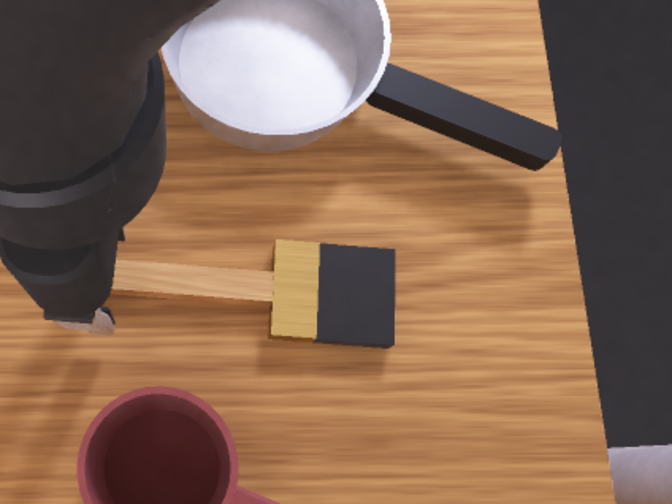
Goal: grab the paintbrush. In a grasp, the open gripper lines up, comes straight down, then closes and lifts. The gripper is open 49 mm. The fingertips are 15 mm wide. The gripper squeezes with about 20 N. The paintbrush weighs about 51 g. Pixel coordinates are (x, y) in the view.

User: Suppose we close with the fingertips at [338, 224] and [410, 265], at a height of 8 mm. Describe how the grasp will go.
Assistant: It slips out as the fingers close.
